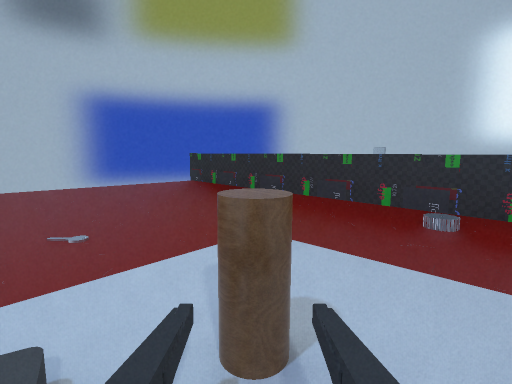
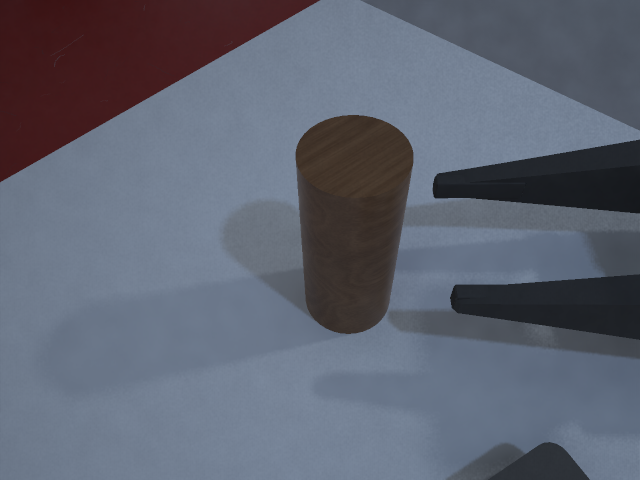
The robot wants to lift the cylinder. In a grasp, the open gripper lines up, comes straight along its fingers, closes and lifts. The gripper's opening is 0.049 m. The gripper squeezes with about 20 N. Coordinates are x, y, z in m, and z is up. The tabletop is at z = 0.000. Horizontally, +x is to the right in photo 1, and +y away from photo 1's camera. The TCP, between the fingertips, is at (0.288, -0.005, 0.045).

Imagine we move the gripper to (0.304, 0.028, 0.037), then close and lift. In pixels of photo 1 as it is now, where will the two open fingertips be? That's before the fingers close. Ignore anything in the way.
(238, 292) and (329, 292)

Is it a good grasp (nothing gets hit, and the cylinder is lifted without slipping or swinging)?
No.

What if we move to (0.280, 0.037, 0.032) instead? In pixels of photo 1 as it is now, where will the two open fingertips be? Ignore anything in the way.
(196, 294) and (283, 294)

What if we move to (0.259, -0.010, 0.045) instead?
(118, 319) and (242, 319)
